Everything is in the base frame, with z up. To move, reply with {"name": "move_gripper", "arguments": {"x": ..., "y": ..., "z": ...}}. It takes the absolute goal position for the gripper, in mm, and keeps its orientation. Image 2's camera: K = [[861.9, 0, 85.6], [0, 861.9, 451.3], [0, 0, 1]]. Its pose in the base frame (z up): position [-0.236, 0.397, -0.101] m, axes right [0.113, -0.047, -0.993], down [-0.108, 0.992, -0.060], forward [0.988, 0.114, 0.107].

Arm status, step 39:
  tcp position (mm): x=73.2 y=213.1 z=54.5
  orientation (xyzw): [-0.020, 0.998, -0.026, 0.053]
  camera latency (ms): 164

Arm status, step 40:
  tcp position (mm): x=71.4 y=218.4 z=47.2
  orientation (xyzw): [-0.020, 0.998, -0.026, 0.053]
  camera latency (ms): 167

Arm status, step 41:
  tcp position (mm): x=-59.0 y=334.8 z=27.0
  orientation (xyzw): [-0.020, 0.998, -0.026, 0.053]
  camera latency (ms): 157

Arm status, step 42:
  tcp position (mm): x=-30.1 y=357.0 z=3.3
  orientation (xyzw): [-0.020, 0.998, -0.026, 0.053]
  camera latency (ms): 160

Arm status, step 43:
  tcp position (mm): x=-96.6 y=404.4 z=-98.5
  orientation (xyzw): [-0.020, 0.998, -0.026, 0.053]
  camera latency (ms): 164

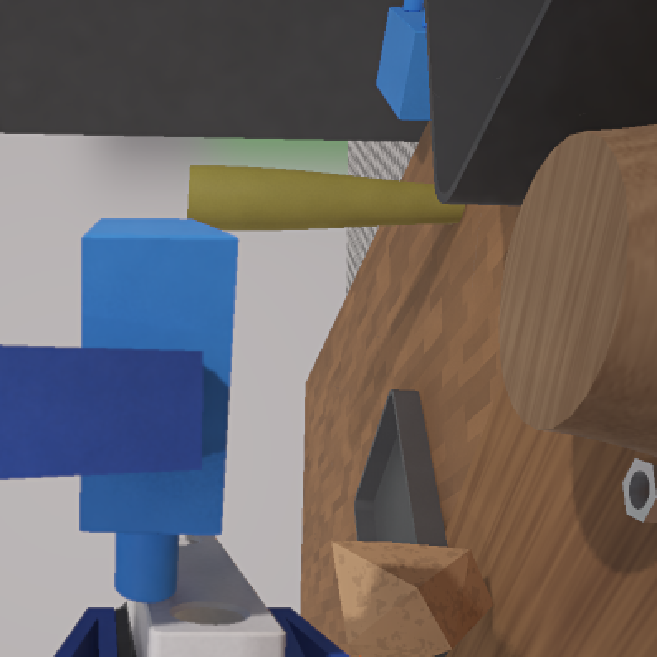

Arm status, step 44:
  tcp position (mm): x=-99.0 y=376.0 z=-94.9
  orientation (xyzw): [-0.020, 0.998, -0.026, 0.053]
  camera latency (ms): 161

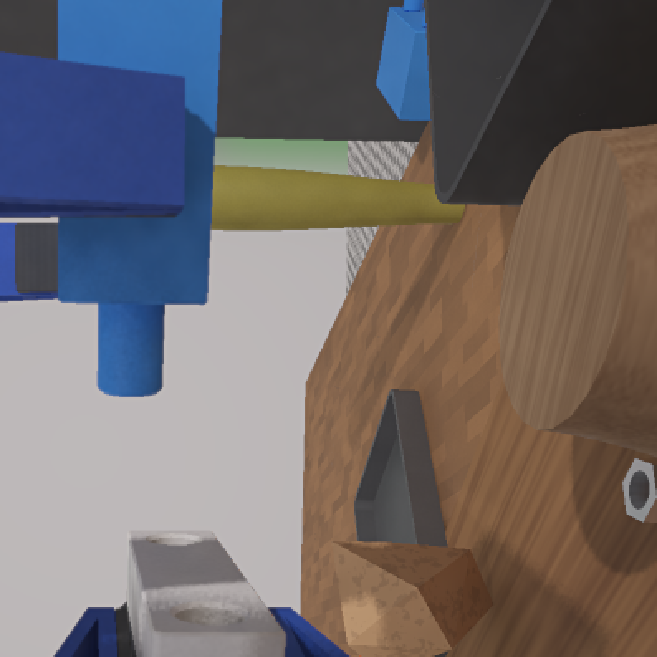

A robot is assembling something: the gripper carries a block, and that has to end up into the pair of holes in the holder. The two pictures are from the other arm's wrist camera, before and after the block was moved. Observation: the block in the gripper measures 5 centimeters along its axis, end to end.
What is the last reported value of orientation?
[-0.020, 0.998, -0.026, 0.053]
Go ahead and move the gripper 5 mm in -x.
{"name": "move_gripper", "arguments": {"x": -104.0, "y": 376.0, "z": -94.9}}
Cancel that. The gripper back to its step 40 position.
{"name": "move_gripper", "arguments": {"x": 71.4, "y": 218.4, "z": 47.2}}
